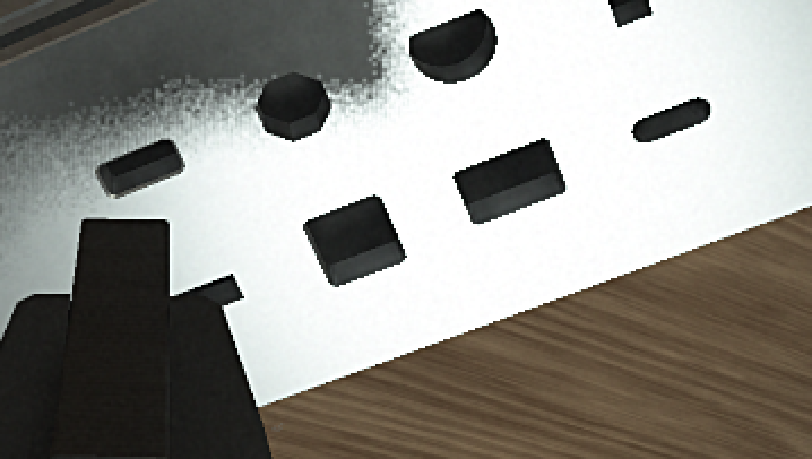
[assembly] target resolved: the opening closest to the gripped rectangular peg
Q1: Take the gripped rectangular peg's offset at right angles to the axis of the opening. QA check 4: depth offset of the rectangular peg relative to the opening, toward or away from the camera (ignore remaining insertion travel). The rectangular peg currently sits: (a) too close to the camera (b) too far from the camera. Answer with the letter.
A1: a

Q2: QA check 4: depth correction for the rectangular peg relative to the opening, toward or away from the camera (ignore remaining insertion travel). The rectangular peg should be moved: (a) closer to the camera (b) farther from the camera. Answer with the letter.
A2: b

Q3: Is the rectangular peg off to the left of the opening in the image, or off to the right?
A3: It's off to the left.

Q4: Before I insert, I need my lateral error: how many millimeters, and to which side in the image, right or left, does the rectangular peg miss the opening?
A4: 1 mm, left

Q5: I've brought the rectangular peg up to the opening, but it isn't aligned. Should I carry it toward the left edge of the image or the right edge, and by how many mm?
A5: The right edge, 1 mm

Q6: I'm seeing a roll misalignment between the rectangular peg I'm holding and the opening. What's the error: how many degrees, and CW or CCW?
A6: 24.9° CW
